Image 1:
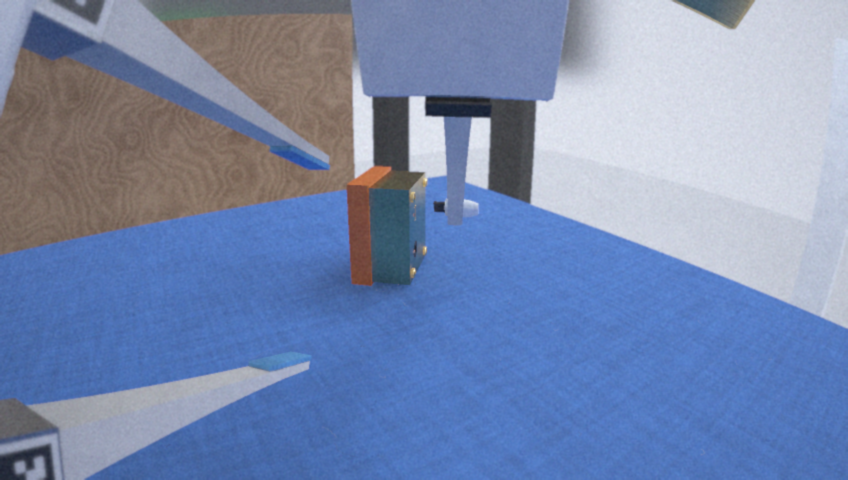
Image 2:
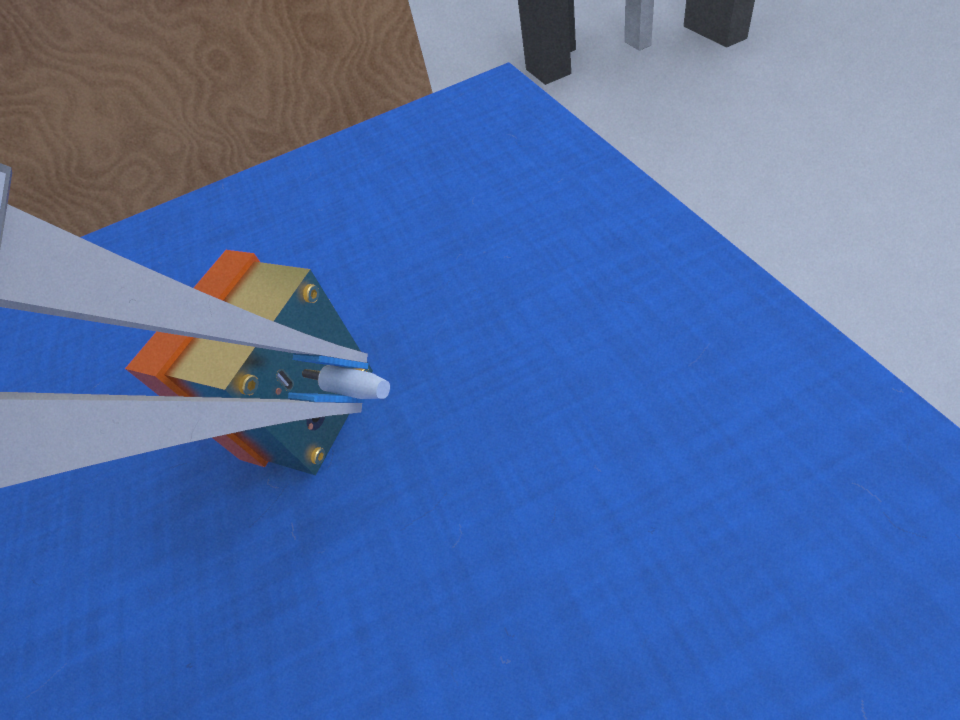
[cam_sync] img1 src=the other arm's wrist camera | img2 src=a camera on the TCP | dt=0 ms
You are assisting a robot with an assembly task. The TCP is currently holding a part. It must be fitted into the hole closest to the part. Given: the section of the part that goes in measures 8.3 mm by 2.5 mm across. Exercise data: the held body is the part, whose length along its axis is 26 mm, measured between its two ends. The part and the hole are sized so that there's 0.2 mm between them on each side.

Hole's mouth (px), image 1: [415, 213]
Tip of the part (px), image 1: [433, 206]
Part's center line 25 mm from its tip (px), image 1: [476, 209]
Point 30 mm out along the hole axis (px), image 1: [466, 216]
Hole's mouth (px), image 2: [285, 380]
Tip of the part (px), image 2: [310, 373]
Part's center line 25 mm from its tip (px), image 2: [380, 389]
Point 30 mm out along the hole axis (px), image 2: [365, 398]
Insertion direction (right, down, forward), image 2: [-0.93, -0.17, 0.34]
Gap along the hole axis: 10.6 mm
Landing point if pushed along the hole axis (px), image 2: [282, 367]
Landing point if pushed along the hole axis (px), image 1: [416, 205]
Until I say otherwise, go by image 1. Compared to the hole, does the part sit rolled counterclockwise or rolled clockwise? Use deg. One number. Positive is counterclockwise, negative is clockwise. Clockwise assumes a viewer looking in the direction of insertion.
31
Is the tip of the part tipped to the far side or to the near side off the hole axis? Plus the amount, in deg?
0 deg
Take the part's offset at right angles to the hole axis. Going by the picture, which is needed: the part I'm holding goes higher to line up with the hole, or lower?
lower
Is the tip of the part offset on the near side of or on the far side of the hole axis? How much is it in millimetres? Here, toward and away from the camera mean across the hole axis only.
Far side, 0.9 mm
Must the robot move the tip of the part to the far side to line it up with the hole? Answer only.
No
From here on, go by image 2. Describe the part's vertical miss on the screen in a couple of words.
Too far up
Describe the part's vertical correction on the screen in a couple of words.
Move it down
